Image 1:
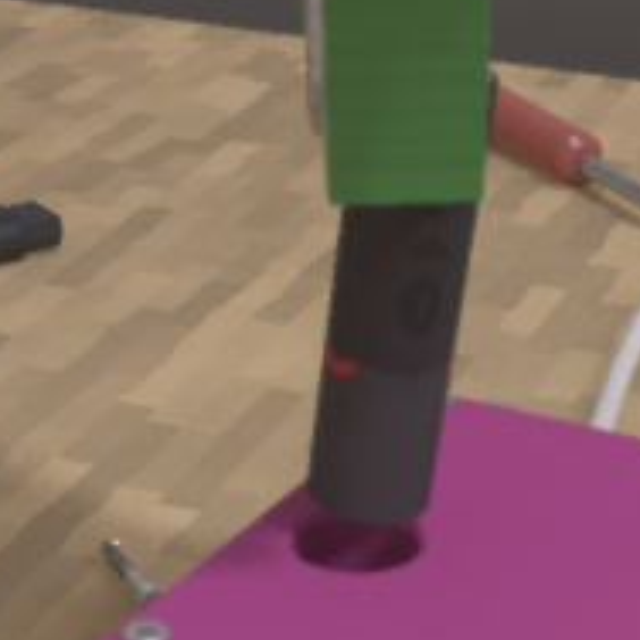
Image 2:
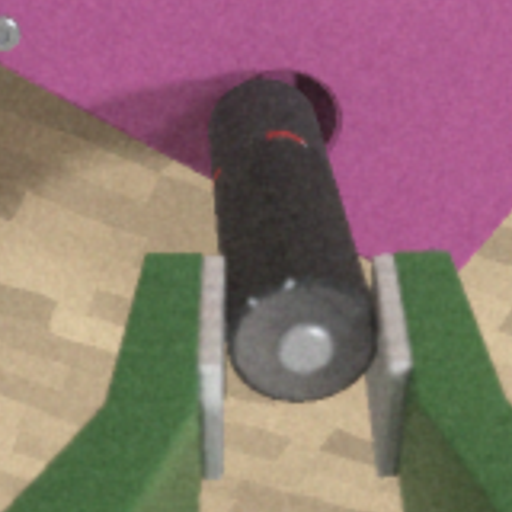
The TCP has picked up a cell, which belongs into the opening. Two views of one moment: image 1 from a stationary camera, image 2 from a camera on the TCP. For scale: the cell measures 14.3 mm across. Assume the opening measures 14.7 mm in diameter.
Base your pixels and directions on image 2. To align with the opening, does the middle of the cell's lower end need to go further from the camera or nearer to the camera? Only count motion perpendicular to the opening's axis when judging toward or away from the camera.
further

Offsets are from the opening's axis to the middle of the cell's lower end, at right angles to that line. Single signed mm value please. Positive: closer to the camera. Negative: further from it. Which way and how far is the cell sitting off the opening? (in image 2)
2

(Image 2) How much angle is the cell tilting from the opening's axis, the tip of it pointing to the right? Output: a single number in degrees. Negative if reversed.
-4

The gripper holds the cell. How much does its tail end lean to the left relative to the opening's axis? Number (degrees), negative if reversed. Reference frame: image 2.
-4

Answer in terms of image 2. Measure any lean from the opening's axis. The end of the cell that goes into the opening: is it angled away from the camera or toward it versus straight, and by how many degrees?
Away from the camera, 6°
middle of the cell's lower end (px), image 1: (367, 495)
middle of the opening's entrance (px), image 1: (356, 539)
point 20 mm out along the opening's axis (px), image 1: (358, 376)
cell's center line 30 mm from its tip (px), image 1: (403, 250)
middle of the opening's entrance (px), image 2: (282, 122)
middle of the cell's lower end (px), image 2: (262, 128)
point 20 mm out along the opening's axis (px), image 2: (287, 204)
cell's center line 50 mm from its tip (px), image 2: (304, 344)
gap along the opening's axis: 4 mm
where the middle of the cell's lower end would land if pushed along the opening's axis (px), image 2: (262, 112)
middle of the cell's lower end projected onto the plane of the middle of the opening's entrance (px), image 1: (367, 528)
